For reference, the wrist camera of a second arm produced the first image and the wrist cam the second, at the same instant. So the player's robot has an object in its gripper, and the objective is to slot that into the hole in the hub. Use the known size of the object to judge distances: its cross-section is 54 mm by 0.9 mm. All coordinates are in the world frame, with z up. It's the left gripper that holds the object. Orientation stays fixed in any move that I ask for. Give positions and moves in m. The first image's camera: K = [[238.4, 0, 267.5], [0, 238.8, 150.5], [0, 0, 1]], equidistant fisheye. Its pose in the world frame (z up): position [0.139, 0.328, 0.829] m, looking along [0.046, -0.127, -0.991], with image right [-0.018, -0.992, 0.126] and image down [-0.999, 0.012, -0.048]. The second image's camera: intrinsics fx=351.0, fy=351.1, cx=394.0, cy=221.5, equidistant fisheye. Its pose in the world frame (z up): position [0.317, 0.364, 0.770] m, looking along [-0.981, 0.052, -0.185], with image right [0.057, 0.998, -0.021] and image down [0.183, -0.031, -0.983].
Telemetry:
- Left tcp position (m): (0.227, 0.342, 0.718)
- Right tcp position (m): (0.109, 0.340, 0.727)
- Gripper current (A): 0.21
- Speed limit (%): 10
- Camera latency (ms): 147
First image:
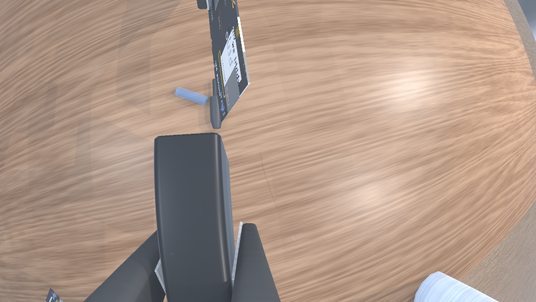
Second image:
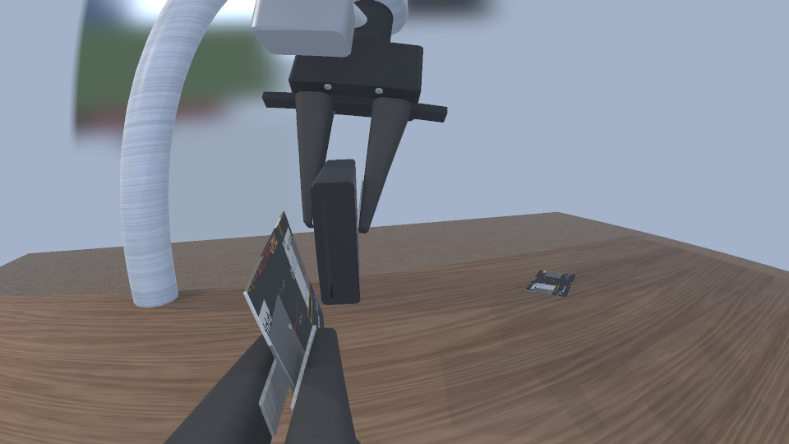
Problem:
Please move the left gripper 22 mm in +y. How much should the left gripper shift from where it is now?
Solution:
(0.000, 0.022, 0.000)

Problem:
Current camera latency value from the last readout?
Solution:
147 ms
